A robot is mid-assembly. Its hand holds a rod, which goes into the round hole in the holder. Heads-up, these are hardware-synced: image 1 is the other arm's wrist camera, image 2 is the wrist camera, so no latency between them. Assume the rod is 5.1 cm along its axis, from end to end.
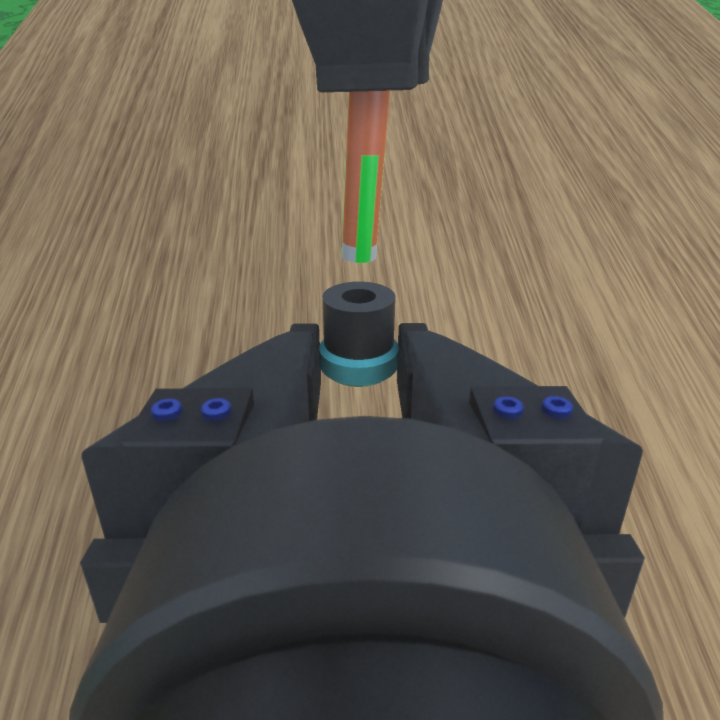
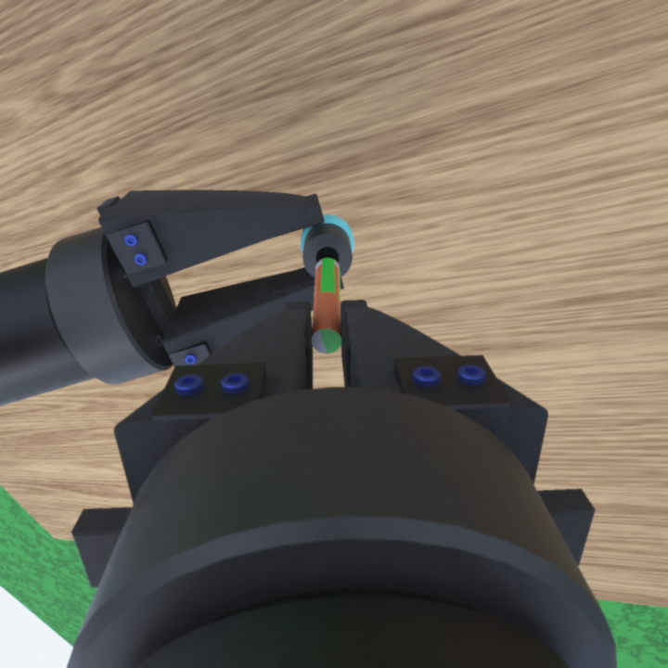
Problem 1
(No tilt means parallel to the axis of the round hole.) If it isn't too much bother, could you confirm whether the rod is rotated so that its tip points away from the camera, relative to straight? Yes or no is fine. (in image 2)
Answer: No

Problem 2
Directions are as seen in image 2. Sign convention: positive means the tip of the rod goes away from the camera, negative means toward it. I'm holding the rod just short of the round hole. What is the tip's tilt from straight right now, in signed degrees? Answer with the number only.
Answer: -4.0

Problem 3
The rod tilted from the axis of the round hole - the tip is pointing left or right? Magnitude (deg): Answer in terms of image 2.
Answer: right, 1.2°
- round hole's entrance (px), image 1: (358, 295)
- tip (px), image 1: (358, 255)
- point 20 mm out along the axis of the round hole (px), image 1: (358, 226)
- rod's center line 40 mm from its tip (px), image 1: (369, 92)
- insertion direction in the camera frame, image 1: [0.00, 0.85, 0.52]
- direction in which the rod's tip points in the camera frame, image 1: [-0.06, 0.83, 0.55]
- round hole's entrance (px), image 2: (327, 258)
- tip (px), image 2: (327, 268)
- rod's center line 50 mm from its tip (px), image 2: (326, 340)
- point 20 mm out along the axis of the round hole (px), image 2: (328, 277)
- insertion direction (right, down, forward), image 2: [-0.02, -0.49, 0.87]
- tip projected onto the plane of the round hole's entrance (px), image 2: (327, 258)
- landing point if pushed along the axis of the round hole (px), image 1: (358, 296)

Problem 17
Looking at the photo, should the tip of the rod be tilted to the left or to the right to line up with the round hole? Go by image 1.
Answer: To the right.

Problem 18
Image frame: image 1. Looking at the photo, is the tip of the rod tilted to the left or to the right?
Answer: To the left.
